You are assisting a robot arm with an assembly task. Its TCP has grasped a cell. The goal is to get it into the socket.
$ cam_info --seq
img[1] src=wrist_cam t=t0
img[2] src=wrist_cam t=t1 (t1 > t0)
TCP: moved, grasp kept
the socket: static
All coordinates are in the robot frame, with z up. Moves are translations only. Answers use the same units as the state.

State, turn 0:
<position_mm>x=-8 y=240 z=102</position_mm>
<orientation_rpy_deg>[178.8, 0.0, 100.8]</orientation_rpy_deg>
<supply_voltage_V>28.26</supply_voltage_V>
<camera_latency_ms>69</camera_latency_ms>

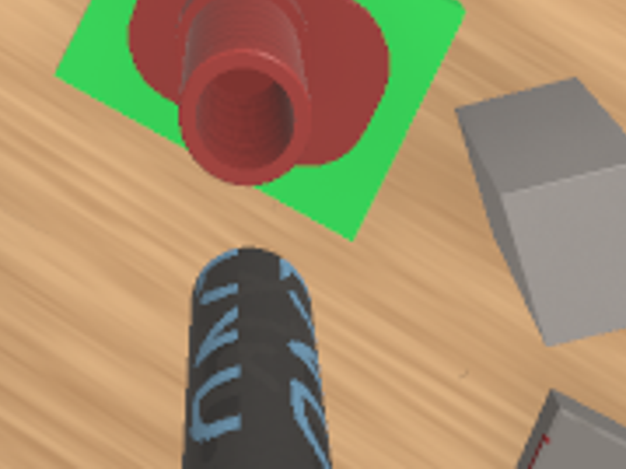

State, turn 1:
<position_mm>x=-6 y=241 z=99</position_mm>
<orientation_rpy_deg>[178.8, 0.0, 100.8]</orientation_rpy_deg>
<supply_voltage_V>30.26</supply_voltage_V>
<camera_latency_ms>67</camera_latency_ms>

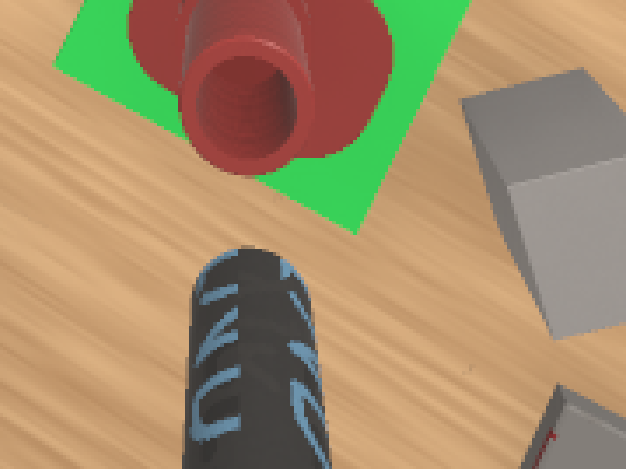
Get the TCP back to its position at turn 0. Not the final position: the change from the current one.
x=-2 y=-1 z=3
